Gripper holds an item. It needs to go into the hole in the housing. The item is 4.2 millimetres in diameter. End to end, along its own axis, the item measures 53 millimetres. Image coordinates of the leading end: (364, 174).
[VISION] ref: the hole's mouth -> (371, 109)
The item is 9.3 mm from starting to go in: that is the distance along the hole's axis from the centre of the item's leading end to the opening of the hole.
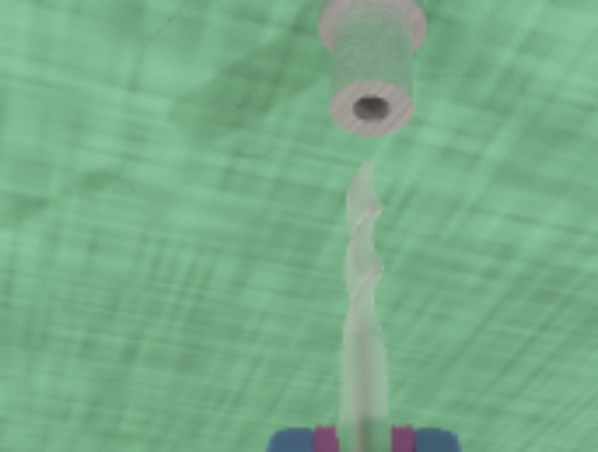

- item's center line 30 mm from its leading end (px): (364, 357)
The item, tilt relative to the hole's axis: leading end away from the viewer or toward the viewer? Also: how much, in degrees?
away, 18°
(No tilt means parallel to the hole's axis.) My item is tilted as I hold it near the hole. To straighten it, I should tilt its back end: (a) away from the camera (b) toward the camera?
a
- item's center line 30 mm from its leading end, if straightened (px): (360, 415)
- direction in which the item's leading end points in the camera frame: [0.00, -0.49, 0.87]
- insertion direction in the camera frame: [0.01, -0.73, 0.68]
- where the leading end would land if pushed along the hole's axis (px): (365, 115)
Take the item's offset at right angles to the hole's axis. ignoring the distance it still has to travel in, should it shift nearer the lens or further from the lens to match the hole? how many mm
nearer the lens, 1.1 mm
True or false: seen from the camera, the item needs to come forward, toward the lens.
True
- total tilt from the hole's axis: 18°
